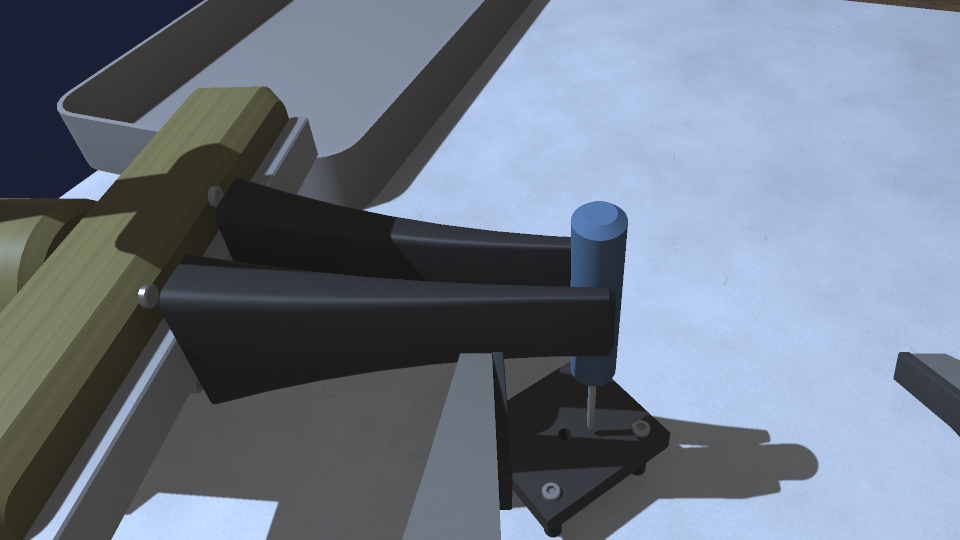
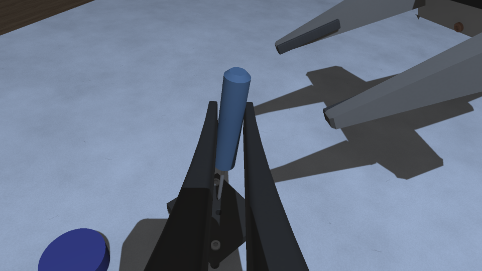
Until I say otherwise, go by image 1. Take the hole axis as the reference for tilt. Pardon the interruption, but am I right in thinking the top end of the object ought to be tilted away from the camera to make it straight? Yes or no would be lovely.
Yes
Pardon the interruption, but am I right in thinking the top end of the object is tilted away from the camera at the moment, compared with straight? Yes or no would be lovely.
No
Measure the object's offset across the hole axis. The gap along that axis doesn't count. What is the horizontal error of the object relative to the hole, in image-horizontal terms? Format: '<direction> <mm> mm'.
right 7 mm
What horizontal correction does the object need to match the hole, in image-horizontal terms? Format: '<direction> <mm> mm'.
left 7 mm
